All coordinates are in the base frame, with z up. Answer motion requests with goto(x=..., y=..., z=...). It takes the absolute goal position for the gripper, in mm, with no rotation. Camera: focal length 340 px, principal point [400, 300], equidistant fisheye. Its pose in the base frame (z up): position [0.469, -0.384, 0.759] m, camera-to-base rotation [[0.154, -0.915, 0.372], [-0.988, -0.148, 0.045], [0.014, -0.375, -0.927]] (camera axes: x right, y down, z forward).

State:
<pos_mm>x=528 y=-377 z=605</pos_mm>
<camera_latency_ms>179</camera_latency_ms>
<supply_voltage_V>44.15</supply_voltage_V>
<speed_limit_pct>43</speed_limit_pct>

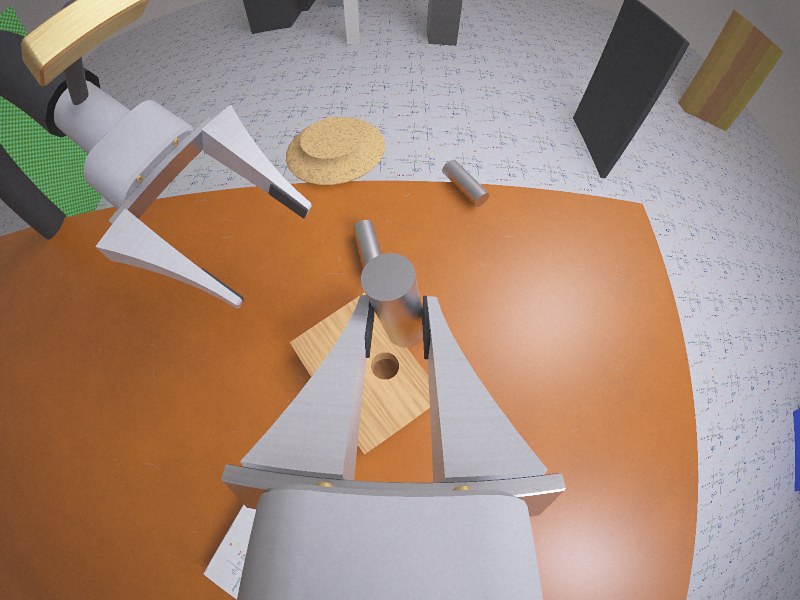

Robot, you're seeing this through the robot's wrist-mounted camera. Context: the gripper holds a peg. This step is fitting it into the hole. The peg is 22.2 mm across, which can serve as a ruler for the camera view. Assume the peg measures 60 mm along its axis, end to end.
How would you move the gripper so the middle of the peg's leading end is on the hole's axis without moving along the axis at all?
goto(x=522, y=-364, z=605)
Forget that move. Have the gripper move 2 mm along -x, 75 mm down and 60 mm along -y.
goto(x=526, y=-437, z=530)
